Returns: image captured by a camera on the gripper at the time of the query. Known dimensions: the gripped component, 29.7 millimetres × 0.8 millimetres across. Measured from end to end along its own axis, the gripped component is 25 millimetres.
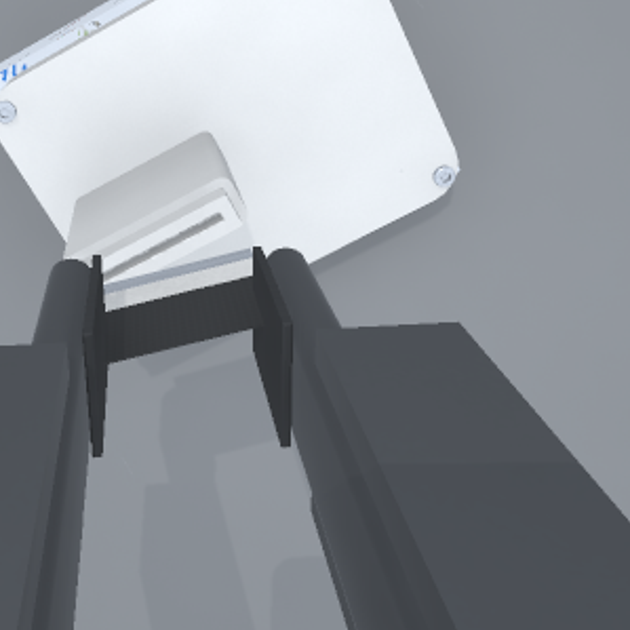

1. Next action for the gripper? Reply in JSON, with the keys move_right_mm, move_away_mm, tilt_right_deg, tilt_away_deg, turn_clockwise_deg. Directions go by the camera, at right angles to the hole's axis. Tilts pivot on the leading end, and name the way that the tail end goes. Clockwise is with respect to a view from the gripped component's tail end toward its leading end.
{"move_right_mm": -3.7, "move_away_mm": 0.4, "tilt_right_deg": 0, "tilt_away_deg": -1, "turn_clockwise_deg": -14}
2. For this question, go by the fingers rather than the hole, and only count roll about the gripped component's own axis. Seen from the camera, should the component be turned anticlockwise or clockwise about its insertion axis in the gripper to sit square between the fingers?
Clockwise
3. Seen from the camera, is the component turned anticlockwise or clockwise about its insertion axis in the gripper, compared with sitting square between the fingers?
Anticlockwise
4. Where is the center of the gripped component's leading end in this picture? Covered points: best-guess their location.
[175, 268]
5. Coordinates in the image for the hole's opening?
[154, 251]
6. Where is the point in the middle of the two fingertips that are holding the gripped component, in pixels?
[179, 303]
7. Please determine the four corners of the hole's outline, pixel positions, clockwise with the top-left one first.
[87, 281], [219, 213], [223, 220], [91, 288]
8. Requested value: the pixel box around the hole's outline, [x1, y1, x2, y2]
[87, 213, 223, 288]
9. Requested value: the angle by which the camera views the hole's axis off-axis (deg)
25
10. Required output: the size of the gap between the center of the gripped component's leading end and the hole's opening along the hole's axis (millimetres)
9.2
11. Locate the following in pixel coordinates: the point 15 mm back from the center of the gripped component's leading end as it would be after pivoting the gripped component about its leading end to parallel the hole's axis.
[180, 308]
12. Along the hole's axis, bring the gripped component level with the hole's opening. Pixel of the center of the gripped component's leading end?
[172, 247]
